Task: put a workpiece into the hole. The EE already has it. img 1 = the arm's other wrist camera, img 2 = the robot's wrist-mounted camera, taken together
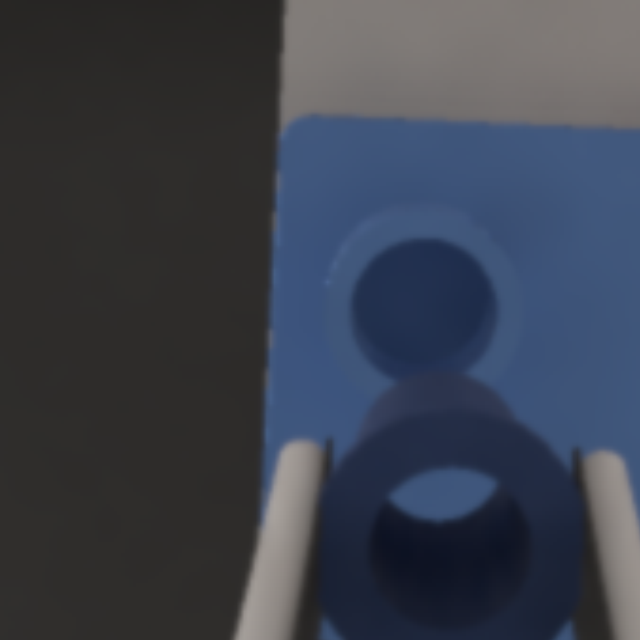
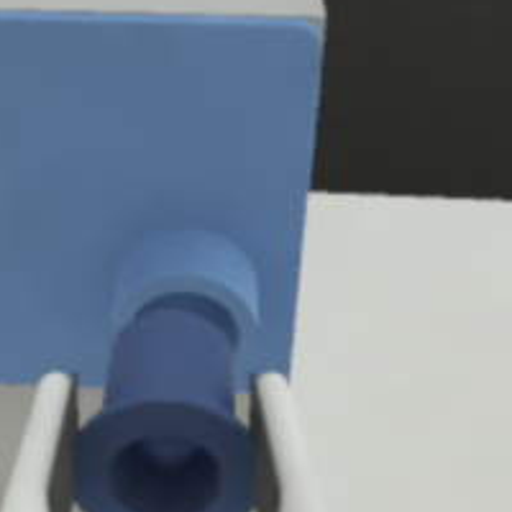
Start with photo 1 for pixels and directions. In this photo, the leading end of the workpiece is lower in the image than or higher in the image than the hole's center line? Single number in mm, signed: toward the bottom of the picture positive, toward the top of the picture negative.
12.4

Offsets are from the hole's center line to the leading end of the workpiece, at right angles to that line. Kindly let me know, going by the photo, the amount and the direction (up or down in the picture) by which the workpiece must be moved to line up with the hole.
Up, 12.4 mm

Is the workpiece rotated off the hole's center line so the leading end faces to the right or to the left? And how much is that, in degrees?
1 degree right
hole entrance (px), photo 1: [424, 312]
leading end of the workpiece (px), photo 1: [439, 454]
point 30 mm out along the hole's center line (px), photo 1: [434, 359]
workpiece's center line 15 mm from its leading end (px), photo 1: [444, 500]
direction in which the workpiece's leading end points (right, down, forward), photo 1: [-0.05, -0.02, 1.00]
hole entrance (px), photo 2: [184, 337]
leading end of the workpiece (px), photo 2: [171, 362]
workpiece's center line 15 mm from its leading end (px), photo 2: [168, 421]
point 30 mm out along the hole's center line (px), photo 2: [177, 445]
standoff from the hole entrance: 24.3 mm
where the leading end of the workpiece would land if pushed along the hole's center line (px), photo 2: [177, 280]
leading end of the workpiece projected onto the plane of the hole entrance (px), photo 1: [430, 402]
